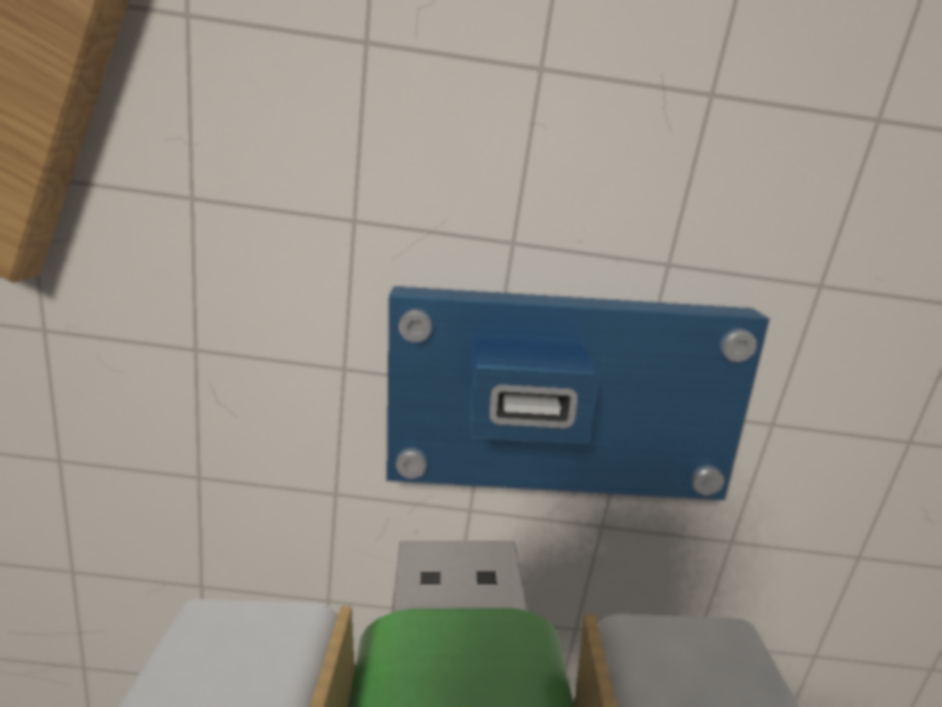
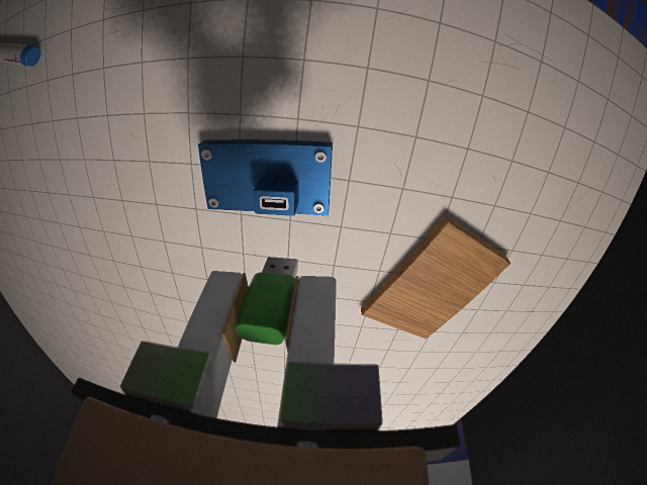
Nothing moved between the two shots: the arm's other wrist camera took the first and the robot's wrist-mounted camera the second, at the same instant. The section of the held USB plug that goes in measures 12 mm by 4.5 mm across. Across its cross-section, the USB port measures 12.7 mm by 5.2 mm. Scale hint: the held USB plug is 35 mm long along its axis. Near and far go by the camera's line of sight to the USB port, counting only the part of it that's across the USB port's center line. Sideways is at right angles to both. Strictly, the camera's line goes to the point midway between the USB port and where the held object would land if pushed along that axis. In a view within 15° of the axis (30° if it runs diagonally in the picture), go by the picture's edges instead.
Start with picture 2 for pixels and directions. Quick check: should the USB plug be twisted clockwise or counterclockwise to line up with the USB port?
clockwise

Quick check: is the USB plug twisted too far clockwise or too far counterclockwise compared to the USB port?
counterclockwise

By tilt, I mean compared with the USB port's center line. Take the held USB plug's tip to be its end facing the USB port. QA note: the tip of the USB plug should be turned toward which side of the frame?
Left

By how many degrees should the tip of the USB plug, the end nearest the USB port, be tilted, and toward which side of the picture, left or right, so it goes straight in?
3° to the left

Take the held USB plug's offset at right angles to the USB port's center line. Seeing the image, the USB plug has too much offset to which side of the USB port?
The right

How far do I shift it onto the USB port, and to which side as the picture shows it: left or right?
12 mm to the left
